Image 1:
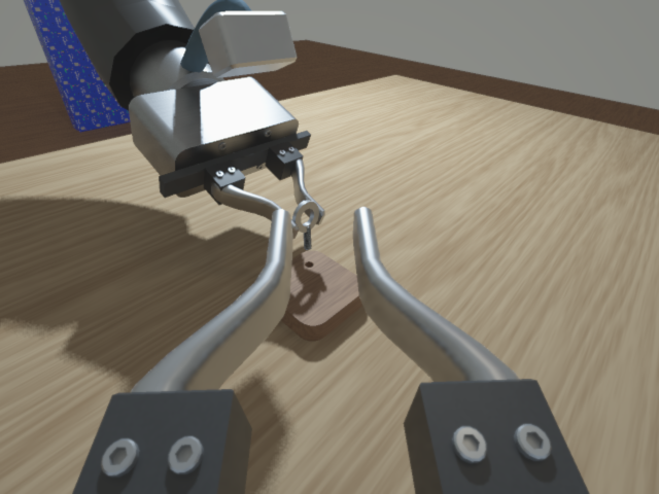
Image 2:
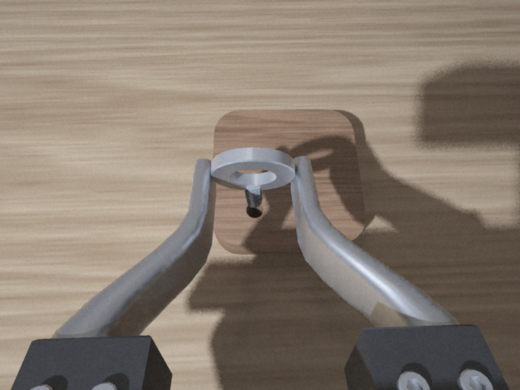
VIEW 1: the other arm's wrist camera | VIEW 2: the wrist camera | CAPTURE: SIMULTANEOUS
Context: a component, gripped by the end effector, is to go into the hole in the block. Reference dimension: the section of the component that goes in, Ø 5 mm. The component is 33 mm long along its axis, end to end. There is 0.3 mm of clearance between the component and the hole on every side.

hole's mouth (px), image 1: [309, 264]
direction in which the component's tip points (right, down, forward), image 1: [0.02, 0.83, 0.56]
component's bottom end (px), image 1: [307, 248]
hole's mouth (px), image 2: [255, 209]

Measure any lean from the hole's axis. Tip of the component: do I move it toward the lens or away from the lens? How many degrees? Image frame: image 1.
Away from the lens, 4°

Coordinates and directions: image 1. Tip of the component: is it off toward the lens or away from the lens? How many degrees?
Toward the lens, 4°
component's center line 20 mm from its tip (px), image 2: [253, 176]
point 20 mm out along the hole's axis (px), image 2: [254, 183]
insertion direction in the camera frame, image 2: [0.00, 0.40, 0.92]

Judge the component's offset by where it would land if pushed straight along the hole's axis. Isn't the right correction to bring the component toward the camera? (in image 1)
Yes

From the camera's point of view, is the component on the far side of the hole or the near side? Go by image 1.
The far side

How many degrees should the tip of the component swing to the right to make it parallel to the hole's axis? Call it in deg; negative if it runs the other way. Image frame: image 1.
-4

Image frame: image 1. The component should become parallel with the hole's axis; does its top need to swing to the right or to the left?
right
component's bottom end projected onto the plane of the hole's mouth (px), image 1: [307, 263]
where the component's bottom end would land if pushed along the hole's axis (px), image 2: [254, 214]
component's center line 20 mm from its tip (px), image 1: [306, 220]
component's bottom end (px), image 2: [254, 199]

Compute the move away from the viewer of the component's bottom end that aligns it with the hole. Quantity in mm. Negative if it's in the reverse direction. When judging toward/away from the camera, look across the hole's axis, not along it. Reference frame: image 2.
1.6

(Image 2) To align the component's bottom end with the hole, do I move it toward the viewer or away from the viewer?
away
